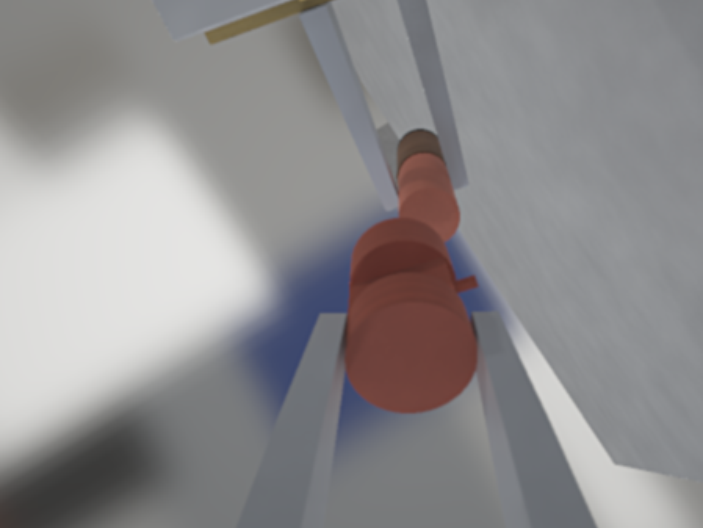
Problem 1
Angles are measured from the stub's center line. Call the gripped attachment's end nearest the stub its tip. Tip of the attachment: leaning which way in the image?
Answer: Left
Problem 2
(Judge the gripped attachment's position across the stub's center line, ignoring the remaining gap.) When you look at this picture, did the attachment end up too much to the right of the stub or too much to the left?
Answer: left
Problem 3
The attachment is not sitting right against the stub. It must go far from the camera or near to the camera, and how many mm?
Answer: Near to the camera, by 5.2 mm.
